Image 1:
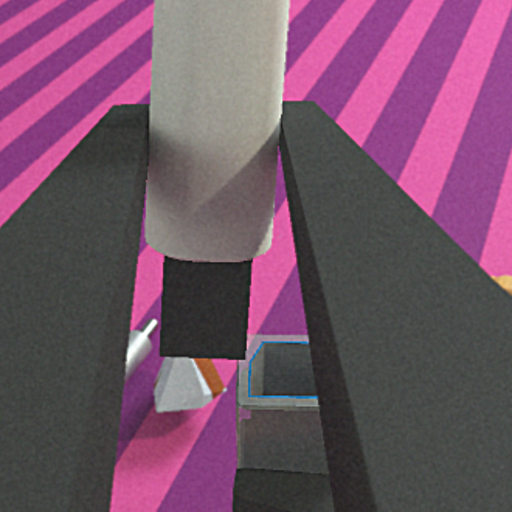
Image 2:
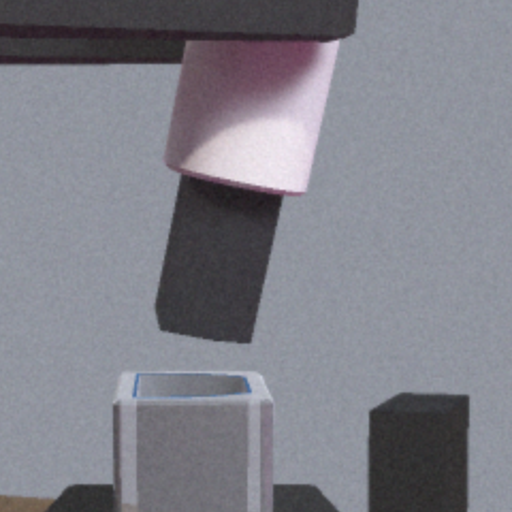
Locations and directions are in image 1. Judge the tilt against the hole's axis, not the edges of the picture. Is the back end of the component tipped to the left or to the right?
right

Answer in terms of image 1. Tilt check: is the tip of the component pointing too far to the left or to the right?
left

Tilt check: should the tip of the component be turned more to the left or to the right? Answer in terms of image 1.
right

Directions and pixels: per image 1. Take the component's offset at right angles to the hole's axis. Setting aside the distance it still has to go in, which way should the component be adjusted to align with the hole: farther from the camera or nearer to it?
Nearer

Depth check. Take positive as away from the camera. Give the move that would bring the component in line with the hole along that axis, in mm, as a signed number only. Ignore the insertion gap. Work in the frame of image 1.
-1.7

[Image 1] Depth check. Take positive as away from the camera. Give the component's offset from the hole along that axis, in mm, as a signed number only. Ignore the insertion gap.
+1.7

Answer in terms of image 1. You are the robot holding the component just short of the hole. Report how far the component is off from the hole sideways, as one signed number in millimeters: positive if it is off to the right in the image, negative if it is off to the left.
-14.3 mm

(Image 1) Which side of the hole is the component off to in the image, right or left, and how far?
Left, 14.3 mm

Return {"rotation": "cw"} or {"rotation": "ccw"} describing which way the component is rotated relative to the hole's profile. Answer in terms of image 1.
{"rotation": "ccw"}

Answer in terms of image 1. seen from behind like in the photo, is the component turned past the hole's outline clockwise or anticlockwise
anticlockwise

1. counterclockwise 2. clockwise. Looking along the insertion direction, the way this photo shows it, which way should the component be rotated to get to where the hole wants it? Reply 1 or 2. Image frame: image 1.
2

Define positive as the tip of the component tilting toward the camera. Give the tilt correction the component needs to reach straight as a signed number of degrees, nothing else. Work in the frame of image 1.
-12

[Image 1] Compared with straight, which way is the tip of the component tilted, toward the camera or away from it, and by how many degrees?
Toward the camera, 12°

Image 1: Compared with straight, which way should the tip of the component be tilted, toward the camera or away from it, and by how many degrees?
Away from the camera, 12°
